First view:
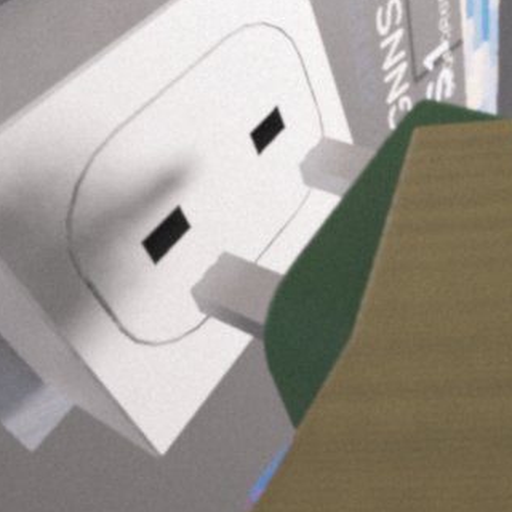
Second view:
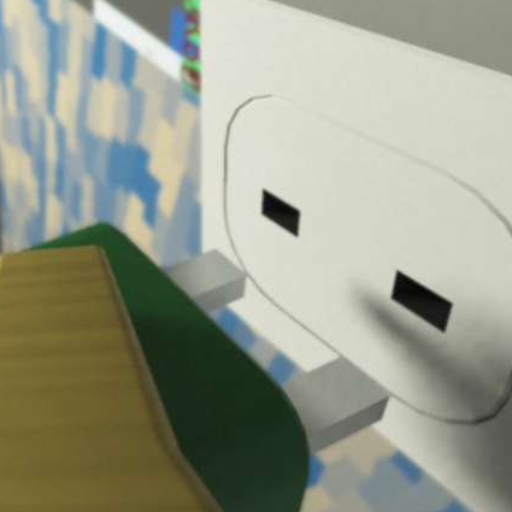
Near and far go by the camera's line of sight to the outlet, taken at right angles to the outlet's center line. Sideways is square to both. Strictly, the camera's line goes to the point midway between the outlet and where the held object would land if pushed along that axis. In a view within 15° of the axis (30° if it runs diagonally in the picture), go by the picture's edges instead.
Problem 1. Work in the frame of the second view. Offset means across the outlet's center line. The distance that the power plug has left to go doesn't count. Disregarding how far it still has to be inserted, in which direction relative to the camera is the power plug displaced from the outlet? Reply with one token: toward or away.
toward

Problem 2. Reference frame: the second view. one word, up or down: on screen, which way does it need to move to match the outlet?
up

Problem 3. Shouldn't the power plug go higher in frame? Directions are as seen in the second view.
Yes

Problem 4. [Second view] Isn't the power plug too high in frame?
No

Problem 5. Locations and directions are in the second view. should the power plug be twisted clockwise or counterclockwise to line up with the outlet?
counterclockwise

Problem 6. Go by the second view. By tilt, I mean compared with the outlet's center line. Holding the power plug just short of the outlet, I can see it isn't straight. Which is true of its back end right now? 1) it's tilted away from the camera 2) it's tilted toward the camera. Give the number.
2

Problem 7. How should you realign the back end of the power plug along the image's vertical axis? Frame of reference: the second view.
Tilt it down

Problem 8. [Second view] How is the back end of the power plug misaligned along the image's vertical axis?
Tilted up

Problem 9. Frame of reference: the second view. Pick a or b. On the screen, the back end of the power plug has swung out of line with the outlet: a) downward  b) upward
b
